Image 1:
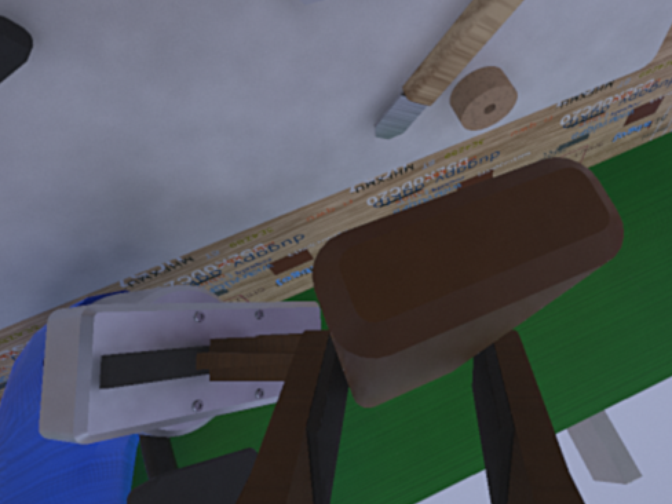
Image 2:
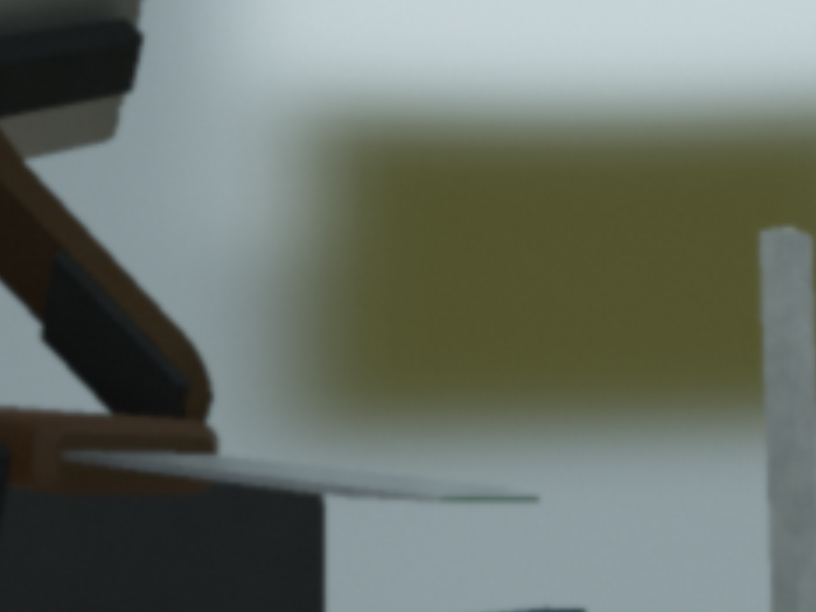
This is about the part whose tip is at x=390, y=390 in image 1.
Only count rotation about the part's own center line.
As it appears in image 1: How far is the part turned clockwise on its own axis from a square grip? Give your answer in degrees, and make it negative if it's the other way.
-23.2
